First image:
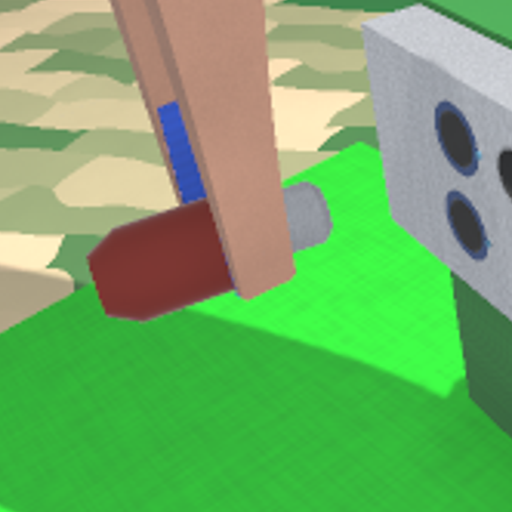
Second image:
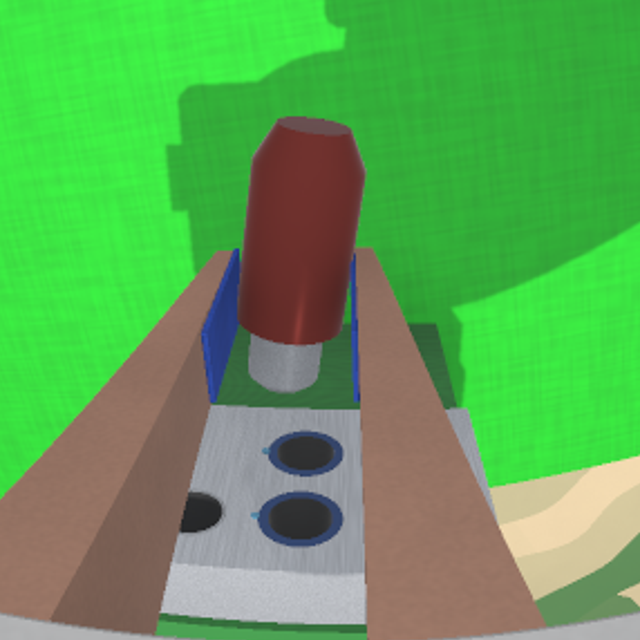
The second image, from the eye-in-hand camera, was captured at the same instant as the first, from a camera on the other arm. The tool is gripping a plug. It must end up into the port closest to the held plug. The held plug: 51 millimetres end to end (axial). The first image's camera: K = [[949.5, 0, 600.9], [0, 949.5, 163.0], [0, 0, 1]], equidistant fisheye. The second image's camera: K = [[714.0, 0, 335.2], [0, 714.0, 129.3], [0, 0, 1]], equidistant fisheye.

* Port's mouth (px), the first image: [455, 139]
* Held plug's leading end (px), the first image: [324, 208]
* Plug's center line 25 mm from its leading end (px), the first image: [214, 245]
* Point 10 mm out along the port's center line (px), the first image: [419, 153]
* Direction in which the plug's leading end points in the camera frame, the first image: [0.84, -0.30, 0.46]
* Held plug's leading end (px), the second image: [281, 379]
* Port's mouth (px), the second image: [300, 518]
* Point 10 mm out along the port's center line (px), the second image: [299, 485]
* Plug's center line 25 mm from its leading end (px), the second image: [296, 265]
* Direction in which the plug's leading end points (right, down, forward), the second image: [-0.13, 0.97, 0.21]
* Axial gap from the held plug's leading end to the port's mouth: 36.1 mm
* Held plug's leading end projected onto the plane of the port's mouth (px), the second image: [285, 512]
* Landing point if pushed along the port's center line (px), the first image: [464, 150]
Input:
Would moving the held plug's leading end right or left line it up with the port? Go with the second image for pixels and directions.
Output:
Right
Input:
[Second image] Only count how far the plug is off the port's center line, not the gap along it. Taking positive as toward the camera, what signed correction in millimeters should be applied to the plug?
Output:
+1.9 mm
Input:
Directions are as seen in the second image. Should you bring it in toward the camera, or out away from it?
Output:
In toward the camera
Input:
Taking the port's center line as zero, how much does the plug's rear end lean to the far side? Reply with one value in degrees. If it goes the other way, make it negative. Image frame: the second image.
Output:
-1
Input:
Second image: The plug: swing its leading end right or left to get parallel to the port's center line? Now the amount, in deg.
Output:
7° right
